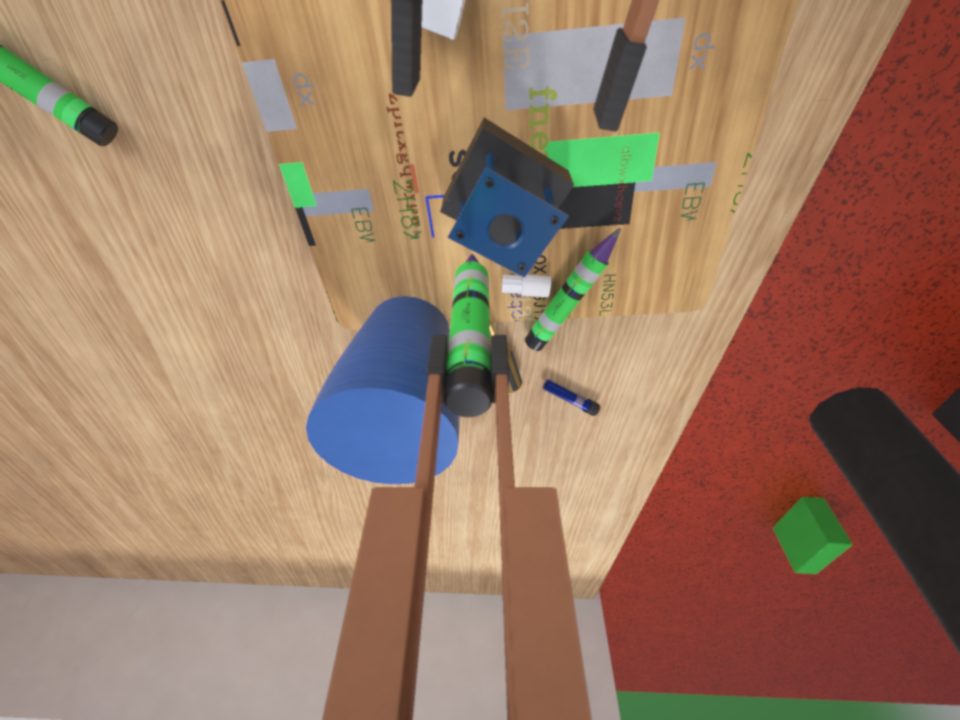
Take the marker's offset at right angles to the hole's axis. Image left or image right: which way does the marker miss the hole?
Image left
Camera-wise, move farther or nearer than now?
Nearer
